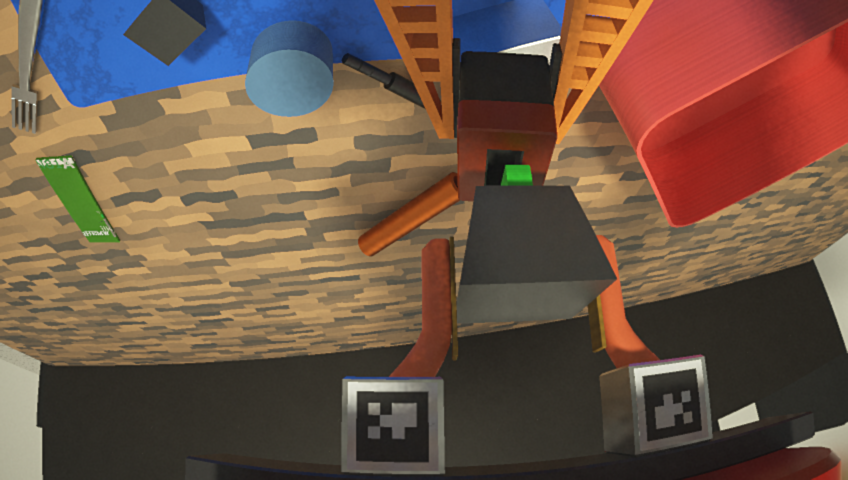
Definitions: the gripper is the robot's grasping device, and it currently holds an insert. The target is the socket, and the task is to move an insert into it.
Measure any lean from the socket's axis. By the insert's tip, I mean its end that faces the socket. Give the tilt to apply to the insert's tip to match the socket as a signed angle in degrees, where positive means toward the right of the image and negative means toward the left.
+5°
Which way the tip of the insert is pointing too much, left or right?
It points too much to the left.
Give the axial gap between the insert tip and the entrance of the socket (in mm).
2
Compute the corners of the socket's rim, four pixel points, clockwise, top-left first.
[489, 150], [522, 152], [514, 190], [485, 189]
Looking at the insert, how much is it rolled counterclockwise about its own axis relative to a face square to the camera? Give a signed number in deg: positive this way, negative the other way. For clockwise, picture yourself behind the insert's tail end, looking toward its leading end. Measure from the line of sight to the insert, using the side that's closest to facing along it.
-12
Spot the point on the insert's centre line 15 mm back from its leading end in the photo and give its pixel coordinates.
[519, 243]
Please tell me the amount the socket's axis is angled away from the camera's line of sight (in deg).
56
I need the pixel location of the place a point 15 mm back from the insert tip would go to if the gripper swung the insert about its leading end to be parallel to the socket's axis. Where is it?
[513, 243]
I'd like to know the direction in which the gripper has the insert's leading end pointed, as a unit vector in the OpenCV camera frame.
[-0.01, -0.92, 0.40]
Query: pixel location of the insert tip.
[512, 181]
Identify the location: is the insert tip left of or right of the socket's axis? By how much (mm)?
2 mm right
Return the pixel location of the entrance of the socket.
[502, 171]
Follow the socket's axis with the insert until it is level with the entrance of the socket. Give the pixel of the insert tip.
[512, 173]
